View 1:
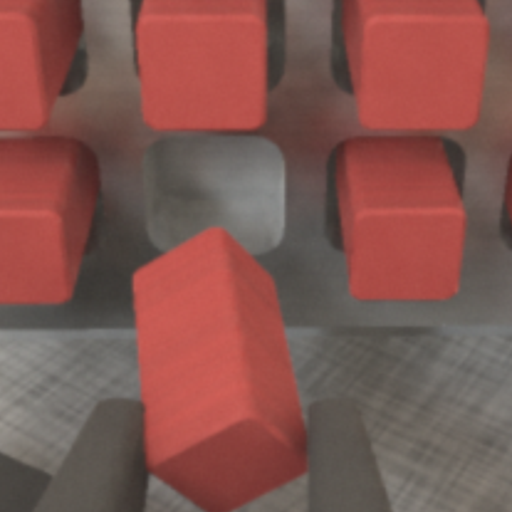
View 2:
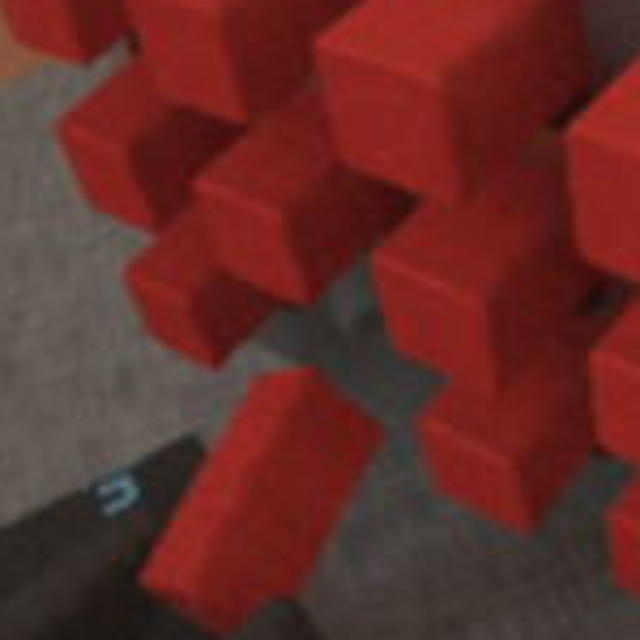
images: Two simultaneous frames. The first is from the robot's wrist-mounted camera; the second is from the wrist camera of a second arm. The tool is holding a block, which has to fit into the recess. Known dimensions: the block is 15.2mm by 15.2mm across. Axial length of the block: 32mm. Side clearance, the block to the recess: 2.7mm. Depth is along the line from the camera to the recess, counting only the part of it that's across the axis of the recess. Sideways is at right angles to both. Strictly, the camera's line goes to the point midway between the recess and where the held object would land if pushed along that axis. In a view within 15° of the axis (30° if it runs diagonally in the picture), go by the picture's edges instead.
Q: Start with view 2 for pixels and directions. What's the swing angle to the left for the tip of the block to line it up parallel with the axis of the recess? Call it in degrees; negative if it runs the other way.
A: -11

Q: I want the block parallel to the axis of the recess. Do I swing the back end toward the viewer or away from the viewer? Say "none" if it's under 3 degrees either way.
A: none

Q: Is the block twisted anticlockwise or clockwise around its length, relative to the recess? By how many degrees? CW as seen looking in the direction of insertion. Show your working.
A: Across its tip, its midline runs from [283, 370] to [358, 431]
Matched to the recess, that would run from [304, 373] to [337, 427]
So it's rolled about 33° anticlockwise
Answer: 33 degrees anticlockwise

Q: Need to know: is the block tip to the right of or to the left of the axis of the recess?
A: right

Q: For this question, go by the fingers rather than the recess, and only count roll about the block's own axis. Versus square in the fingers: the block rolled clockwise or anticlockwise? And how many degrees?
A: 31 degrees anticlockwise

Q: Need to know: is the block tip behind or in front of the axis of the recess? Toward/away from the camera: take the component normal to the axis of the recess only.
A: behind

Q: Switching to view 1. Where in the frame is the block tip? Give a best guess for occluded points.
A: [204, 278]

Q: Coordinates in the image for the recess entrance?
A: [214, 197]

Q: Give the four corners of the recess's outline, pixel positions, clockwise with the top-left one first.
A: [140, 136], [284, 136], [283, 254], [149, 255]

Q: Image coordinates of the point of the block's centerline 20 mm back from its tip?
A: [220, 388]

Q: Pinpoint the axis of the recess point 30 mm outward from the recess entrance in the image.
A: [205, 324]

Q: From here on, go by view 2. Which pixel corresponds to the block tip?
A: [321, 401]

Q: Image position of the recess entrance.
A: [382, 311]

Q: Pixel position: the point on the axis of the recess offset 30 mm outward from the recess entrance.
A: [235, 473]

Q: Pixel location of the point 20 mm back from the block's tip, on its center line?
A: [248, 531]

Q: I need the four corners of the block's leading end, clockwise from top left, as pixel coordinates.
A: [258, 374], [310, 365], [387, 429], [331, 433]

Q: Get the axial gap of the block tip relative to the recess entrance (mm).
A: 13.3

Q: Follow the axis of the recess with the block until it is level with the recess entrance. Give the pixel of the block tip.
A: [383, 333]

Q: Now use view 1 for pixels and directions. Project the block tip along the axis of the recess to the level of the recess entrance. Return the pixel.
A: [208, 226]
